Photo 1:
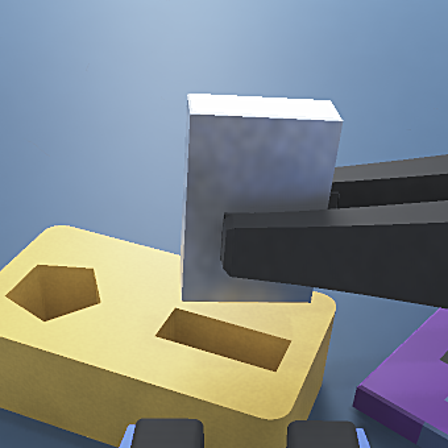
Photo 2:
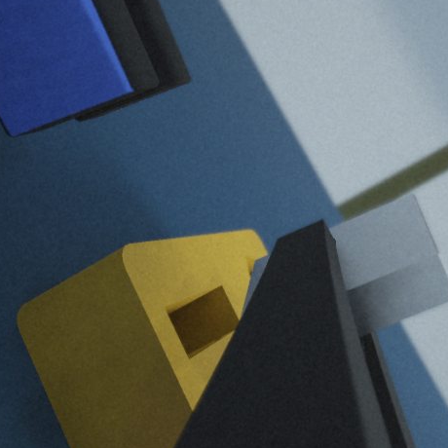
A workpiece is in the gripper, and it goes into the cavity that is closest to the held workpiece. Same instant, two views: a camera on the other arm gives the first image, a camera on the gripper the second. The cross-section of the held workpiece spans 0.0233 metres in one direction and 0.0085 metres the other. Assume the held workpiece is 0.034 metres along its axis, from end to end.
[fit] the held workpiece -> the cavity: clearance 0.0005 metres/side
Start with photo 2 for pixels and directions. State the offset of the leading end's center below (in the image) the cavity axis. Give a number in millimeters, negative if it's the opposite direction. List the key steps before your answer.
Leading end at x=256, y=312, cavity at x=207, y=317
Gap along the axis ≈ 9.8 mm
Pushed straight in, it lands at x=210, y=337
Its miss has a component of 18.9 px toward the bottom of the picture
Scale that way ≈ 5.51 px/mm
Offset = 18.9 / 5.51 = 3.4 mm
So: 3.4

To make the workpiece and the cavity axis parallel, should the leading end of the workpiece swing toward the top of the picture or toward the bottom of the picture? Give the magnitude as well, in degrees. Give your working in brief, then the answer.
Leading end at x=256, y=312
30 mm back along its center line: x=412, y=248
If it were straight, that would be at x=405, y=233
The difference has a component of 16.6 px toward the bottom of the picture
At about 5.97 px/mm, that's 16.6 / 5.97 = 2.8 mm
Its rear end leans asin(2.8 / 30) = 5° that way, so its leading end points toward the top of the picture
So: 5 degrees down

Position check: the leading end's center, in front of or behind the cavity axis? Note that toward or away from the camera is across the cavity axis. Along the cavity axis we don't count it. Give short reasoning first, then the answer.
Photo 2: leading end at x=256, y=312, cavity at x=207, y=317
Photo 1: leading end at x=244, y=290, cavity at x=223, y=338
Let g be the gap along the axis, d the offset away from photo 2's camera, and s the offset downward in photo 2
s ≈ 3.4 mm
In photo 2 it looks 7.7 mm out along the axis: 0.9 g + 0.44 d - 0.01 s = 7.7
In photo 1 it looks 3.3 mm across the axis (right is positive): -0.94 d + 0.34 s = 3.3
Solving: g = 9.7 mm, d = -2.3 mm
So: In front

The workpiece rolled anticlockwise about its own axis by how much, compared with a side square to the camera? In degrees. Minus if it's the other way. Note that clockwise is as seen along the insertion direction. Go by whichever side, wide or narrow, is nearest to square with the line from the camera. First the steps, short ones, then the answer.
Across its leading end, its midline runs from x=244, y=294 to x=267, y=330
Square to the camera, that would run from x=248, y=290 to x=264, y=335
So it's rolled about 30° anticlockwise
So: 30

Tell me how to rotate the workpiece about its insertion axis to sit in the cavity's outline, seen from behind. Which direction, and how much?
Clockwise, 26 degrees

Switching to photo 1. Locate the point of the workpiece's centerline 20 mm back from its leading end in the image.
x=255, y=189

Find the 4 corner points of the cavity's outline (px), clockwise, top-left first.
x=175, y=307, x=291, y=340, x=276, y=372, x=154, y=336

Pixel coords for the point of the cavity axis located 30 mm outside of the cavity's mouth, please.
x=230, y=199

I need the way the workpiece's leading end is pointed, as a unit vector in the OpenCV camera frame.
[-0.08, 0.79, 0.61]

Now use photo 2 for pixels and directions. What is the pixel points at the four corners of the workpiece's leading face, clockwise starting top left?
x=253, y=260, x=273, y=294, x=259, y=376, x=233, y=337

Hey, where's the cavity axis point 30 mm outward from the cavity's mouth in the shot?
x=348, y=241

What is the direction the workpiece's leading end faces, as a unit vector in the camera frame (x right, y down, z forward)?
[-0.90, 0.40, 0.15]

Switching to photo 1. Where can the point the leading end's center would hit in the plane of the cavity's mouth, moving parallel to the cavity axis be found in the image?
x=241, y=331
